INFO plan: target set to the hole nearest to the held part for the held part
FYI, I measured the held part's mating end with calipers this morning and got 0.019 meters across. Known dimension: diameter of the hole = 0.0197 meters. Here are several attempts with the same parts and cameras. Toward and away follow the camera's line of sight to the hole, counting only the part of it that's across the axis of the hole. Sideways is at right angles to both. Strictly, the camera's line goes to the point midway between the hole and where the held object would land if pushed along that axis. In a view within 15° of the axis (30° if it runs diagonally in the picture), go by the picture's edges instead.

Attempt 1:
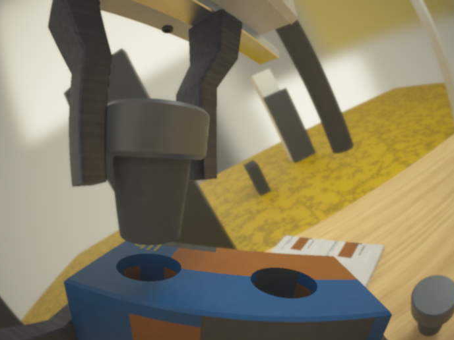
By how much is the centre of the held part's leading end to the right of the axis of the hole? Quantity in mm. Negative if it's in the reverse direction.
0
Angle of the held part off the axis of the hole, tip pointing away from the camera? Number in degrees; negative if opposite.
2.5

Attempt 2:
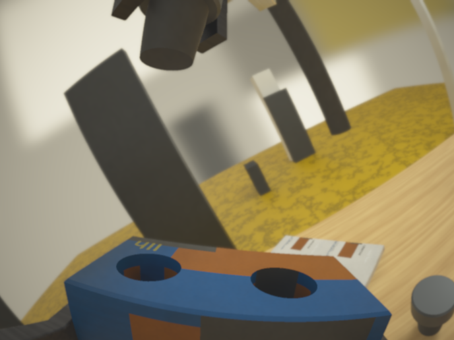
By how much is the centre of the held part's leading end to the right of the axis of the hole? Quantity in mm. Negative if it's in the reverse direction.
0
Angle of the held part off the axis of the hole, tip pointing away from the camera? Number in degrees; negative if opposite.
0.0

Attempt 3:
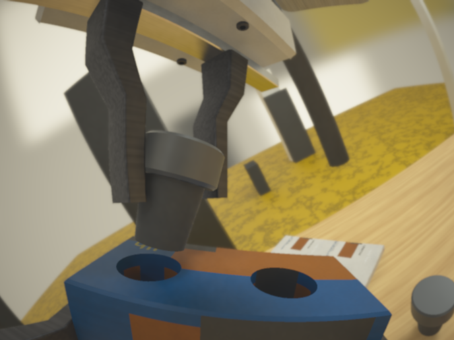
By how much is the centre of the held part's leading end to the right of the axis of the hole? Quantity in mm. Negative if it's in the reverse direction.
3
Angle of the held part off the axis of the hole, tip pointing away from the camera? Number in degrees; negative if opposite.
-6.8
